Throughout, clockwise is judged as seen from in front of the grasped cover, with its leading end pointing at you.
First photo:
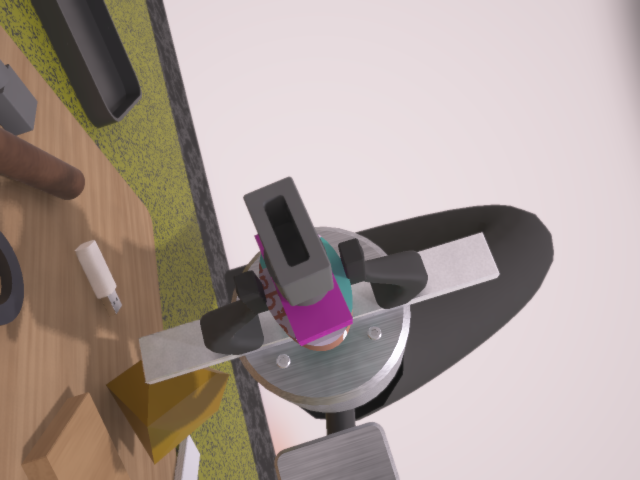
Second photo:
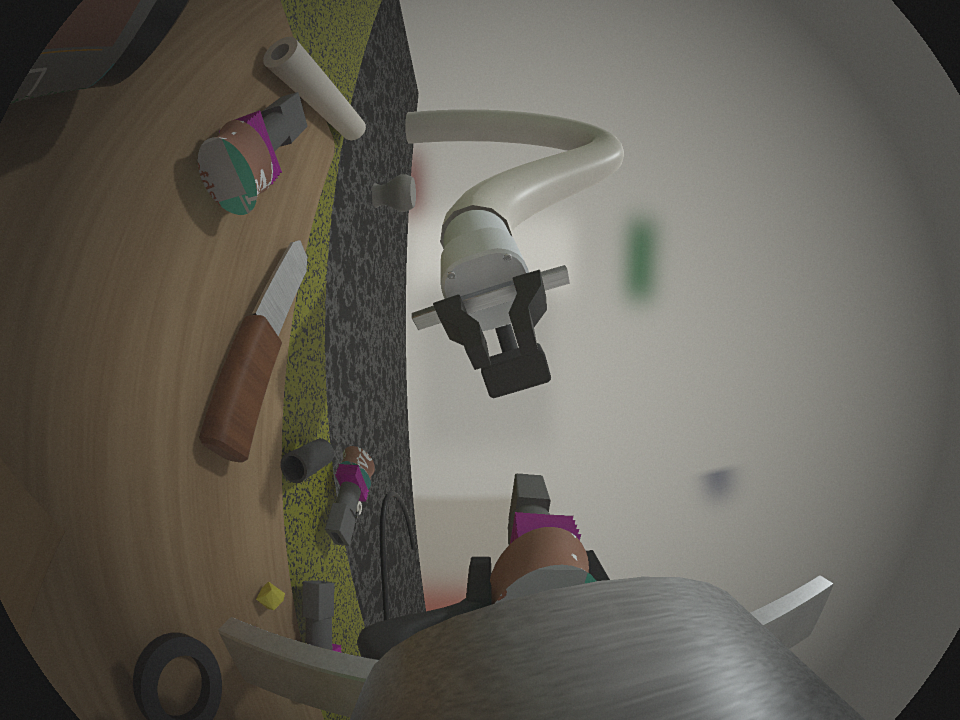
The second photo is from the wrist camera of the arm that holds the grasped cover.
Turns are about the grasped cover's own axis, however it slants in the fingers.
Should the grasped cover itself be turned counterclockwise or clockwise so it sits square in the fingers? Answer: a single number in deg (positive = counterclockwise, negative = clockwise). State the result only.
-7
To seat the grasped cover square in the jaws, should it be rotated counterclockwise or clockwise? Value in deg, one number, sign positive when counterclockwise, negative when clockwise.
-7
